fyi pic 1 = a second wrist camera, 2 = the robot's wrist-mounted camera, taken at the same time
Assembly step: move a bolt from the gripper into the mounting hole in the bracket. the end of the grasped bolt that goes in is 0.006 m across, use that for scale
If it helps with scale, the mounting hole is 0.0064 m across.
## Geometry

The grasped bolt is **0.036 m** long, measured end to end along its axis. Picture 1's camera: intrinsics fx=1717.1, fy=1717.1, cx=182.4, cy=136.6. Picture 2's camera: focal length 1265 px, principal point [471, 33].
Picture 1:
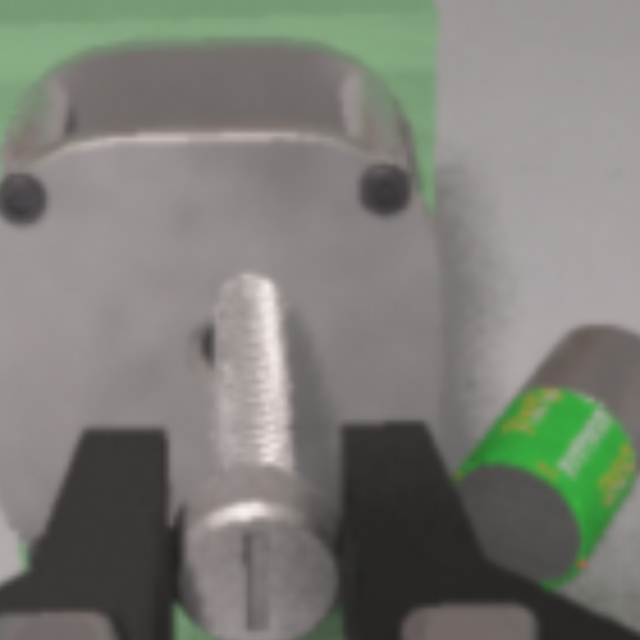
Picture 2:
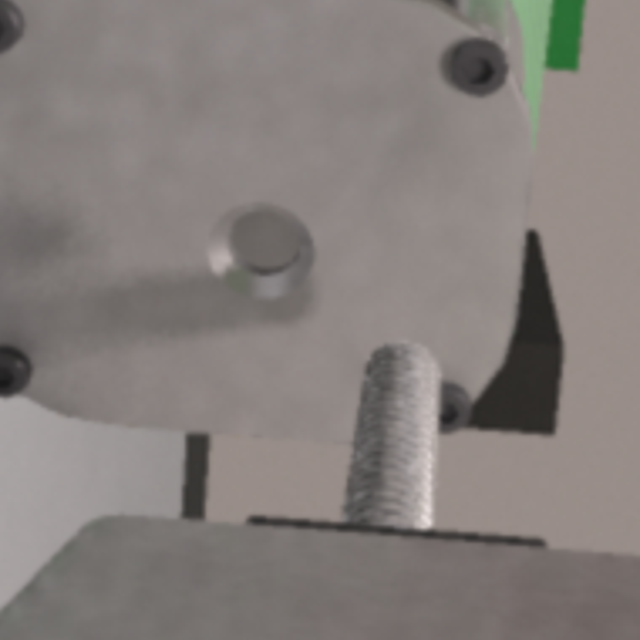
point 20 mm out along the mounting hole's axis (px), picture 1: [235, 480]
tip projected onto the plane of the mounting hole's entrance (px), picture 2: [411, 280]
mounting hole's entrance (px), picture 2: [261, 251]
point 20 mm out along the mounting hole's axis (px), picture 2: [215, 386]
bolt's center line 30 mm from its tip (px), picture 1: [256, 524]
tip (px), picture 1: [250, 305]
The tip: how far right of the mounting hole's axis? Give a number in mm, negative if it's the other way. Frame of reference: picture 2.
13.3
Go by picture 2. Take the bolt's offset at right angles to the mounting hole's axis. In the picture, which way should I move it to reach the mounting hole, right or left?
left
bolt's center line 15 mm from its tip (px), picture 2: [389, 503]
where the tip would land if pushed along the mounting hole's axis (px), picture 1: [248, 230]
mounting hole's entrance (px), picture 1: [234, 355]
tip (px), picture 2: [402, 371]
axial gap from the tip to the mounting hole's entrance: 13.9 mm
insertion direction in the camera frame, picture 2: [0.01, -0.32, 0.95]
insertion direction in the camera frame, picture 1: [0.02, -0.40, 0.91]
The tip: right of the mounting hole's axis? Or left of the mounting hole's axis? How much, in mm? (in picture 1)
right, 1.5 mm
